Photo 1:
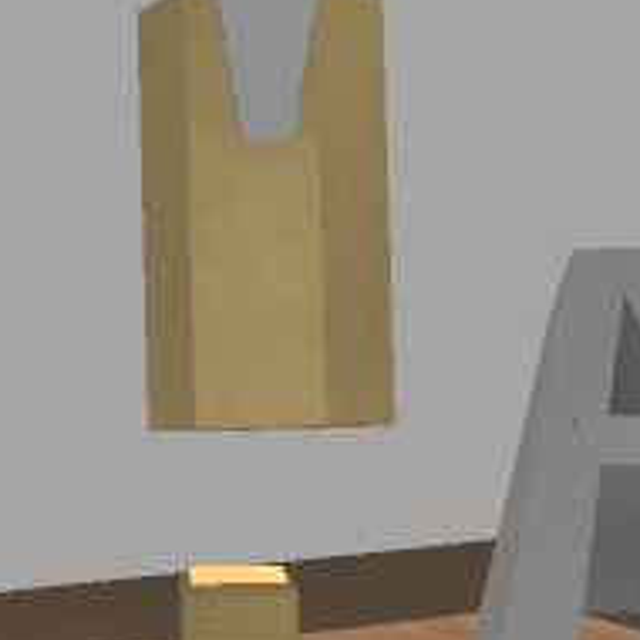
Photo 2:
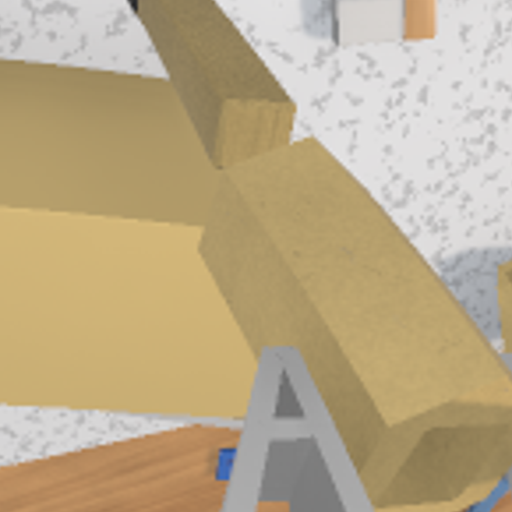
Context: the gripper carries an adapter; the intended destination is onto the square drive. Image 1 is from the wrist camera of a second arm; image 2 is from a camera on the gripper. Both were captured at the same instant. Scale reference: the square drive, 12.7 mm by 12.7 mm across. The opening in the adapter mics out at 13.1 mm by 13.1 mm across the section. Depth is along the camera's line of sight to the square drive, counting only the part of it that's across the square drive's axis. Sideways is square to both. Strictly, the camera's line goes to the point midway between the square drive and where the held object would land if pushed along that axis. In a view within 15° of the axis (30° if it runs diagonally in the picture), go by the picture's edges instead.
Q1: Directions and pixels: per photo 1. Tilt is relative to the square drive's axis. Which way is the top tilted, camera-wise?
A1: Away from the camera.

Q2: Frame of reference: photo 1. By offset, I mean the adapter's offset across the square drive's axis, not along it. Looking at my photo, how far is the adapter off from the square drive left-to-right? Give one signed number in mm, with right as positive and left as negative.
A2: +4.0 mm

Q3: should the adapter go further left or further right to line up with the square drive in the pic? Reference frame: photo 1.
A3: further left
